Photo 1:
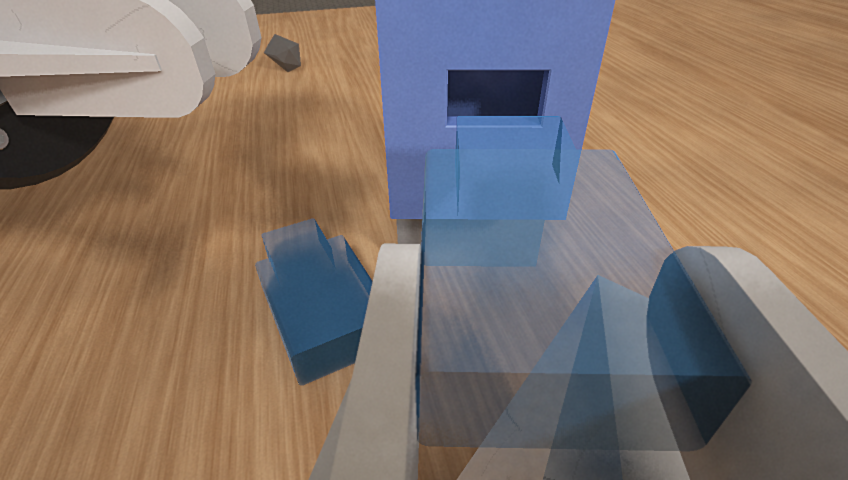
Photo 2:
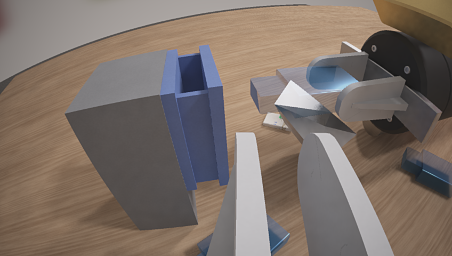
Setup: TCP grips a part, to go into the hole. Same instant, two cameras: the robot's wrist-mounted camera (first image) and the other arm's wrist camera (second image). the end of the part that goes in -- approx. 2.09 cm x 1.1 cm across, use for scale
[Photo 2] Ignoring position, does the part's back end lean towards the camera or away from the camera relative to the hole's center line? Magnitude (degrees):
0°

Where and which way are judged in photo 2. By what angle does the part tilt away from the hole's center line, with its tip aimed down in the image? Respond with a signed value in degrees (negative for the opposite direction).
0

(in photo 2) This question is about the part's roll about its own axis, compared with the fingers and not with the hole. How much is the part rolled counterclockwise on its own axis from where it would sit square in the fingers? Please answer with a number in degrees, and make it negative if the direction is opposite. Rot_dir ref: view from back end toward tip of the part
0

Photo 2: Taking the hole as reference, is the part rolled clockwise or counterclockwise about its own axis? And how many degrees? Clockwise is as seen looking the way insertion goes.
0°

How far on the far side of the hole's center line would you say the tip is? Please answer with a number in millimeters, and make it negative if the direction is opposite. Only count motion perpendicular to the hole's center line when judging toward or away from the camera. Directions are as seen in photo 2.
0

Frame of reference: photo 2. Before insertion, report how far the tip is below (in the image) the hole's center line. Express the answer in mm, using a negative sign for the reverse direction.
0
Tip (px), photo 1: (505, 139)
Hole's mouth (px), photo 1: (496, 99)
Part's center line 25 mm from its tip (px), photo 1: (521, 208)
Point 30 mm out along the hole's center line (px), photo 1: (510, 161)
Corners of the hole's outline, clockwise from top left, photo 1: (448, 71), (549, 71), (540, 126), (446, 126)
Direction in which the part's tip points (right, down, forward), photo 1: [0.02, -0.63, 0.77]
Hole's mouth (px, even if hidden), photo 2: (217, 100)
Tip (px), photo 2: (254, 95)
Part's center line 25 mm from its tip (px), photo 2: (296, 90)
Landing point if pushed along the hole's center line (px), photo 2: (217, 100)
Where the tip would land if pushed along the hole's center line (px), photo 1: (496, 99)
